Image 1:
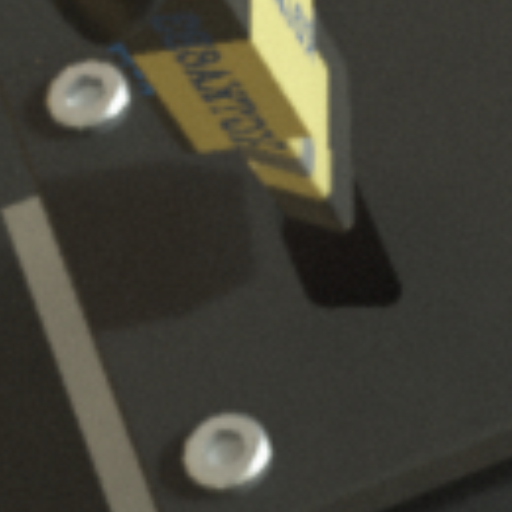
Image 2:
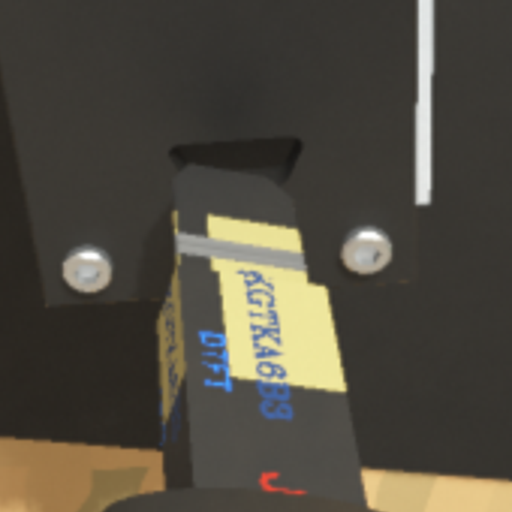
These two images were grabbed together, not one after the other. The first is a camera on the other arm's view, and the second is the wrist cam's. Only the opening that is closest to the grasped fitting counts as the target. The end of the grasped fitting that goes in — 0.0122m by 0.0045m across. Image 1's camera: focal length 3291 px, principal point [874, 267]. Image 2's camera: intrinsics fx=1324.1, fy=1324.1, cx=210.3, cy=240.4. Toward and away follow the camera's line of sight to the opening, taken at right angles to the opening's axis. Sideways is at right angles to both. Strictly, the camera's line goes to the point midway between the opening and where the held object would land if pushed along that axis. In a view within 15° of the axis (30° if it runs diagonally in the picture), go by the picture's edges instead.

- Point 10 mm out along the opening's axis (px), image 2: [238, 221]
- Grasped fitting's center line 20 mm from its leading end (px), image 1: [236, 28]
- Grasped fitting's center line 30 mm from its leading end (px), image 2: [252, 413]
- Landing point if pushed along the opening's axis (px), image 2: [224, 155]
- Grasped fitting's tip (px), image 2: [224, 182]
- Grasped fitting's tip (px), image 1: [328, 172]
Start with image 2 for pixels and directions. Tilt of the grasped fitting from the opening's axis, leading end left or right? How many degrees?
Left, 4°
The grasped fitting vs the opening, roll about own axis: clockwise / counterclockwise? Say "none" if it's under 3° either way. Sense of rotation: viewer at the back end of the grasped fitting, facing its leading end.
Clockwise
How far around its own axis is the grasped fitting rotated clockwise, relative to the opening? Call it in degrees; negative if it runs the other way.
20
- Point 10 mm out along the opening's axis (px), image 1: [299, 155]
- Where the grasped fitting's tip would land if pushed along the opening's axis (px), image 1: [343, 213]
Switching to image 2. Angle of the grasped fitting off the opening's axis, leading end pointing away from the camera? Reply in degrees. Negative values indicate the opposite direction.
-6
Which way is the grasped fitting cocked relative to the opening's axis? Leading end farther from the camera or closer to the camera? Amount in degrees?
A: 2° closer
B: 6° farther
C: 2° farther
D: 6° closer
D
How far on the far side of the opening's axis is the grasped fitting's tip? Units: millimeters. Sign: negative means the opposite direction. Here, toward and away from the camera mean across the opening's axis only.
-1.3
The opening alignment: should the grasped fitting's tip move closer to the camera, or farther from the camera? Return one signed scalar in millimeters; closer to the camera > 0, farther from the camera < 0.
-1.3
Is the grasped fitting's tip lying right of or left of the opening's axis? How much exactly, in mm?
Left, 1.3 mm
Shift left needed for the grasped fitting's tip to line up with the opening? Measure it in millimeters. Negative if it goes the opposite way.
-1.3
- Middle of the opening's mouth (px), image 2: [237, 165]
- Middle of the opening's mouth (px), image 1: [330, 235]
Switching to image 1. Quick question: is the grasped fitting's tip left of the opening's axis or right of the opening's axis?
Right
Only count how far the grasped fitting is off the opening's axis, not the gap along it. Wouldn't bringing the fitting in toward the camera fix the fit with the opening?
Yes
